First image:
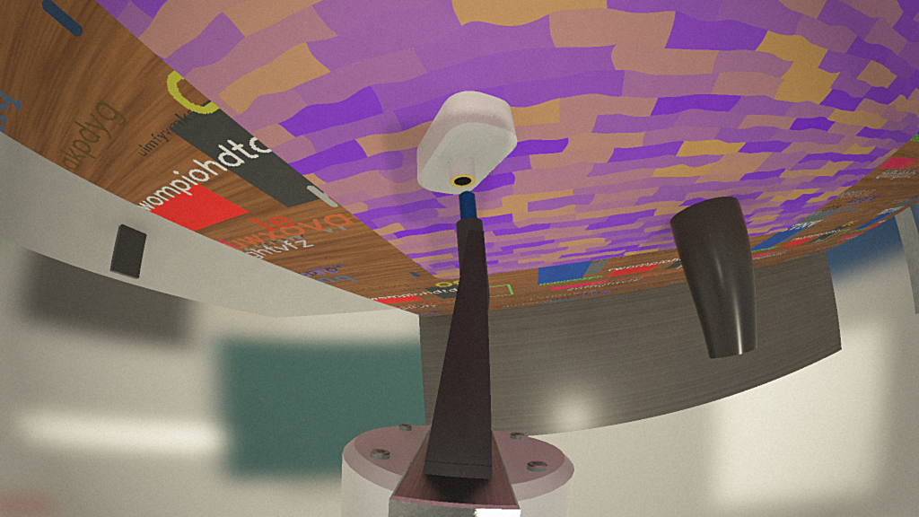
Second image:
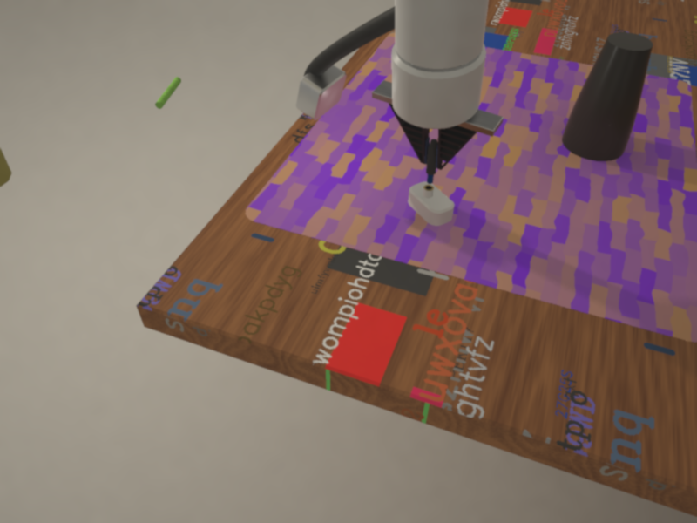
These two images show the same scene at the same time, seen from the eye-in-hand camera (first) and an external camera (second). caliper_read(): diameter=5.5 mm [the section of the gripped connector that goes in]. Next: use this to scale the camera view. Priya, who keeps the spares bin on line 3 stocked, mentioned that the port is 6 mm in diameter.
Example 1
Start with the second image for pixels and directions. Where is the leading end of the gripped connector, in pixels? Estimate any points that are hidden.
(429, 182)
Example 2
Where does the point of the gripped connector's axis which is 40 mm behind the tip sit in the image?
(433, 143)
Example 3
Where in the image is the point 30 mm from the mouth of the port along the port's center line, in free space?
(432, 159)
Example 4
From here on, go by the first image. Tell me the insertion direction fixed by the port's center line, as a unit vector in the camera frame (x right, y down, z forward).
[-0.07, -0.95, 0.29]
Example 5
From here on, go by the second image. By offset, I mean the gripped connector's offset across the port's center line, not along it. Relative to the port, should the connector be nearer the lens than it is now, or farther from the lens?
Nearer
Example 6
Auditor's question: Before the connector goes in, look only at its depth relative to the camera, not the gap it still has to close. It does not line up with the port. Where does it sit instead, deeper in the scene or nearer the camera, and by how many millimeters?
Deeper in the scene, 0.8 mm
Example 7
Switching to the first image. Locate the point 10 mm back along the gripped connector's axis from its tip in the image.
(469, 220)
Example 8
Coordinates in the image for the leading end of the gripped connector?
(466, 193)
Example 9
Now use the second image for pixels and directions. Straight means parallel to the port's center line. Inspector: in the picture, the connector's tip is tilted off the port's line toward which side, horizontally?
Right
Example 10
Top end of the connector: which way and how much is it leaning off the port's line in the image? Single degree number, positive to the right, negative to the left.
-1.6°
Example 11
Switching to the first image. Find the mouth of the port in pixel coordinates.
(462, 181)
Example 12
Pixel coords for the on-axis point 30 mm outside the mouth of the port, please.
(469, 265)
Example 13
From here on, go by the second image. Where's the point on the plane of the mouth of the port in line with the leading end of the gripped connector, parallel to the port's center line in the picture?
(429, 187)
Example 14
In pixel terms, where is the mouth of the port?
(428, 187)
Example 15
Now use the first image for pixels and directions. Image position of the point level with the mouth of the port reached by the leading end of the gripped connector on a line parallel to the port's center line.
(465, 181)
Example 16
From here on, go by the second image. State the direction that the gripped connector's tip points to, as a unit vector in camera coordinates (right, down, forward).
[0.02, 0.72, 0.69]
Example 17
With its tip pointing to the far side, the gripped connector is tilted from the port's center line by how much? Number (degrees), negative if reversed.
-0.6
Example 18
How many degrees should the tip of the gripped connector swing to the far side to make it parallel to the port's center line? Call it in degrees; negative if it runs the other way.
0.6
